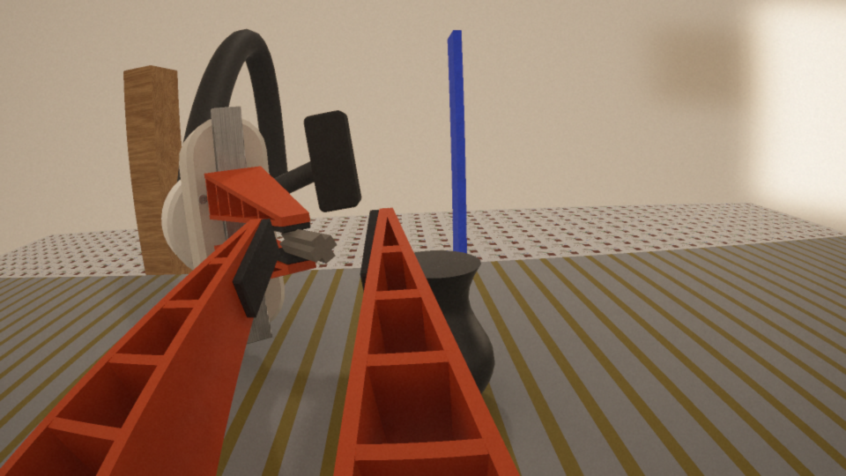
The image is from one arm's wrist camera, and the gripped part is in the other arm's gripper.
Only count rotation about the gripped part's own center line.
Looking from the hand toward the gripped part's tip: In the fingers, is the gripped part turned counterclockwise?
No
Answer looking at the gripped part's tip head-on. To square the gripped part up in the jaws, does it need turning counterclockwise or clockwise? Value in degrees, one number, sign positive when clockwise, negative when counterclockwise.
27
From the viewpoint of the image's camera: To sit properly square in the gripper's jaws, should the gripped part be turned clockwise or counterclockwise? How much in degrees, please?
Clockwise, 27°
